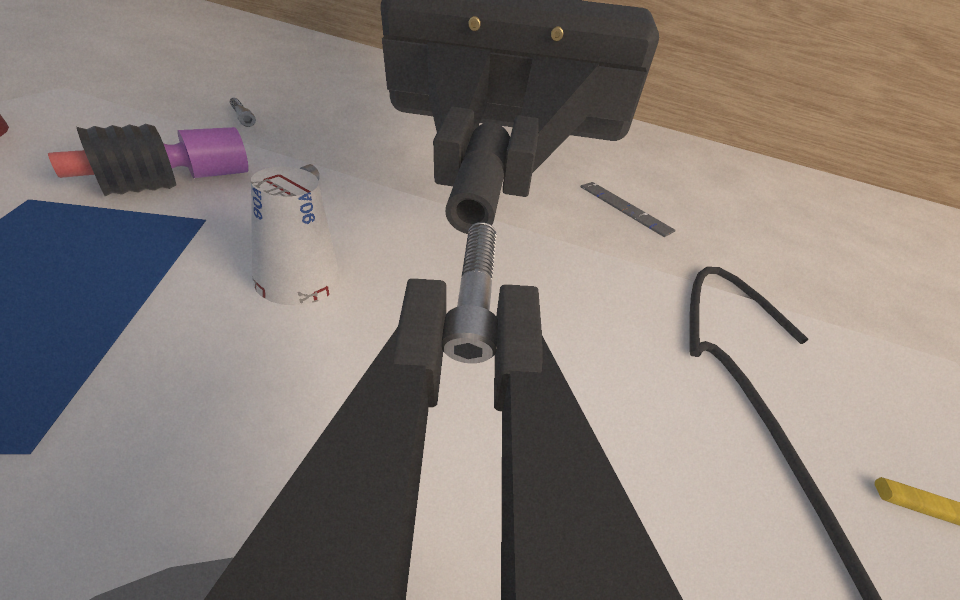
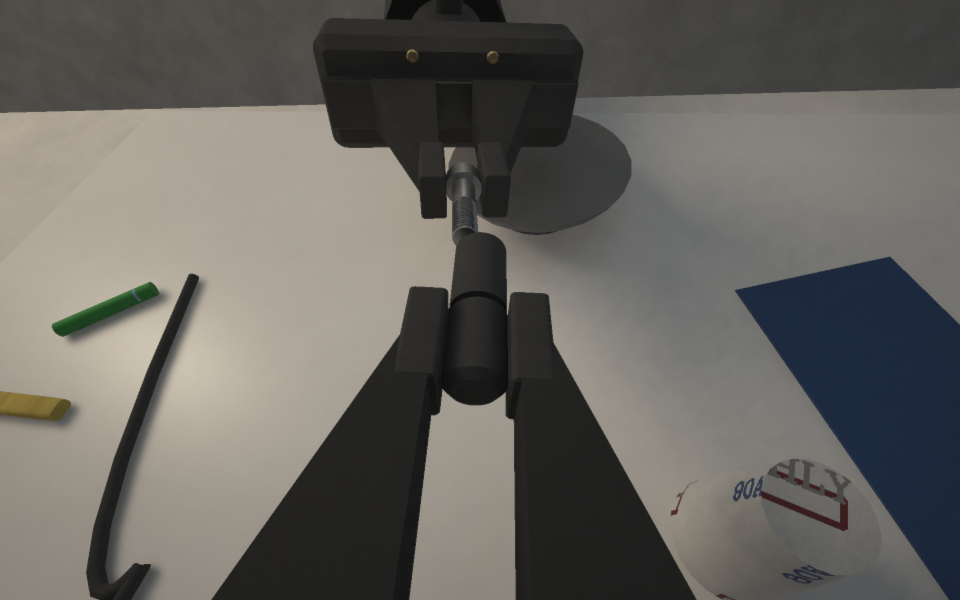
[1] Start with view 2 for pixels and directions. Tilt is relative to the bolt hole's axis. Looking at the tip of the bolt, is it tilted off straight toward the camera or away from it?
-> Toward

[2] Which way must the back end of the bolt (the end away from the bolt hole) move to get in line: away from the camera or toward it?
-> Toward it

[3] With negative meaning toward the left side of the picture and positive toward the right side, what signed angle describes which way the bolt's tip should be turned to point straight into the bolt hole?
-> -4°

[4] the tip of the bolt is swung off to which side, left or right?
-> right

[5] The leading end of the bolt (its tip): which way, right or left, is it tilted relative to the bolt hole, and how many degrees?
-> Right, 4°

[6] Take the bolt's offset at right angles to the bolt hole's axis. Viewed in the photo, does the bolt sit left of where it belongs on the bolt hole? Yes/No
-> Yes

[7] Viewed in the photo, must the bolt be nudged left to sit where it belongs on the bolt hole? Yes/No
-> No

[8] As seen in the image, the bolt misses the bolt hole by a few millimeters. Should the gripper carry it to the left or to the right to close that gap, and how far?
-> To the right, 4.7 mm
